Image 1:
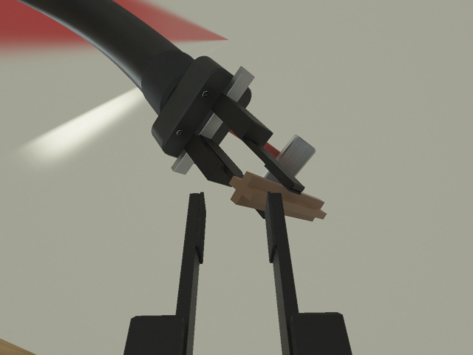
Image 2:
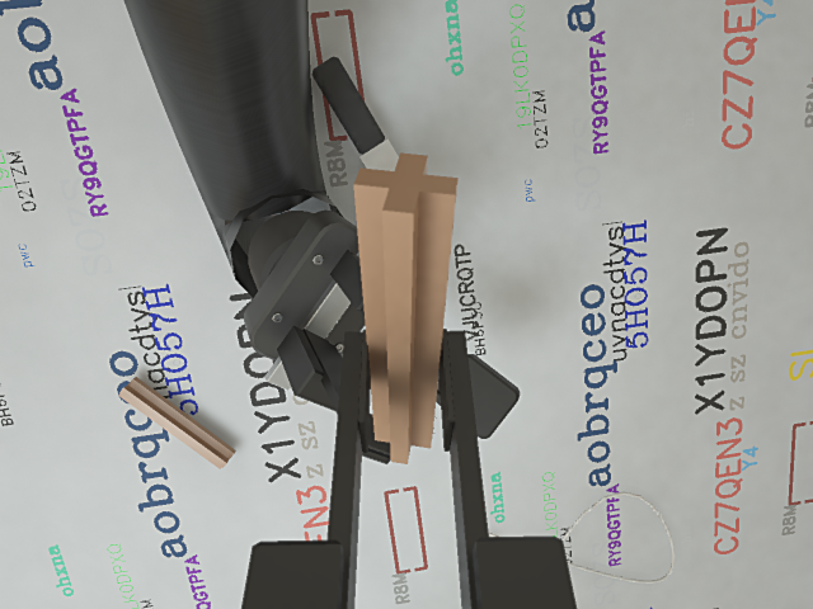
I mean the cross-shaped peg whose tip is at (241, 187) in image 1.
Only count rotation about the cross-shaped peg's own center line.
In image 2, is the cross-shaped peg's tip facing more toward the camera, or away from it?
away

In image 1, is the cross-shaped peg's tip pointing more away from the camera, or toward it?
toward

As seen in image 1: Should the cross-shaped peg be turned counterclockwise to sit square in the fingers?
no

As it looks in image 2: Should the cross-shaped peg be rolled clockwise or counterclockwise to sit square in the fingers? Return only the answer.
counterclockwise
